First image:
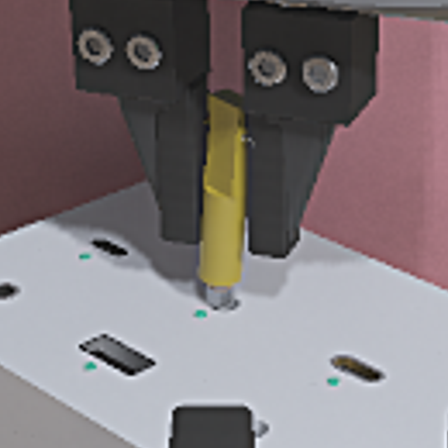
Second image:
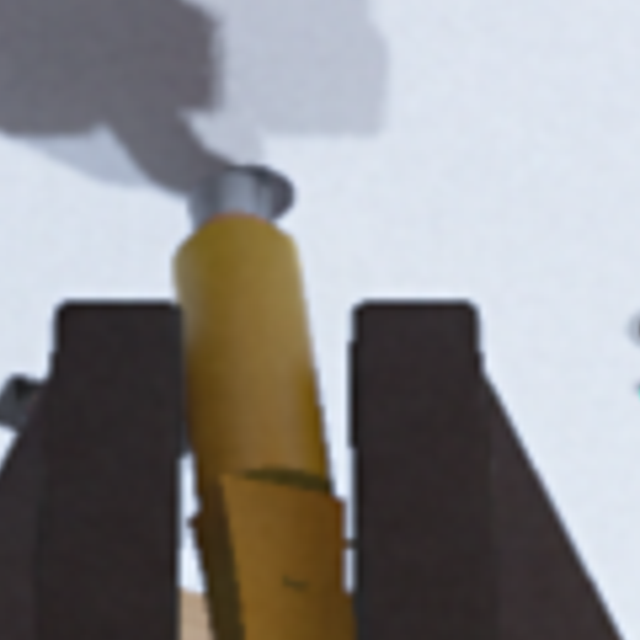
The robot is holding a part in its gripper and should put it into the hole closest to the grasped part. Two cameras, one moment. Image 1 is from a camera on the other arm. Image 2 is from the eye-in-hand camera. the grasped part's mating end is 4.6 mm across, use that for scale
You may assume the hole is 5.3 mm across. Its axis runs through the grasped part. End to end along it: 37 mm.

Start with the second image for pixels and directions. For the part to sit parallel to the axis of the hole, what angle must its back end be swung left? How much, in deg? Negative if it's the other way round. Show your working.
Tip at [227, 197]
20 mm back along its center line: [264, 487]
If it were straight, that would be at [223, 487]
The difference has a component of 40.5 px right
At about 19.73 px/mm, that's 40.5 / 19.73 = 2.1 mm
Its back end leans asin(2.1 / 20) = 6° that way, so its tip points left
Answer: 6
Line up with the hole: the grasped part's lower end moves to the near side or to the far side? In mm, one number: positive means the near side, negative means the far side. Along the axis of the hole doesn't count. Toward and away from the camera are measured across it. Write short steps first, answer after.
The second image: tip at [227, 197], hole at [249, 196]
The first image: tip at [218, 300], hole at [224, 303]
Let g be the gap along the axis, d the offset away from the second image's camera, and s the offset to the right in the second image
s ≈ -1.2 mm
In the second image it looks 0.1 mm out along the axis: 0.73 g + 0.68 d = 0.1
In the first image it looks 0.7 mm out along the axis: 0.88 g - 0.44 d - 0.19 s = 0.7
Solving: g = 0.4 mm, d = -0.3 mm
Answer: -0.3
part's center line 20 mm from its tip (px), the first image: [226, 195]
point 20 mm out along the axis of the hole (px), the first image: [221, 196]
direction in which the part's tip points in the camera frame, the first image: [-0.11, 0.84, 0.52]
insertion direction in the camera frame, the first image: [-0.02, 0.87, 0.49]
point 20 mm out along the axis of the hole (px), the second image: [247, 484]
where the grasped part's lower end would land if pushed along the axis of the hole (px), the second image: [227, 192]
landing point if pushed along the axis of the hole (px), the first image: [218, 302]
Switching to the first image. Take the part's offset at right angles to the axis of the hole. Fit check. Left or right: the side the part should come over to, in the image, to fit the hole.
Right
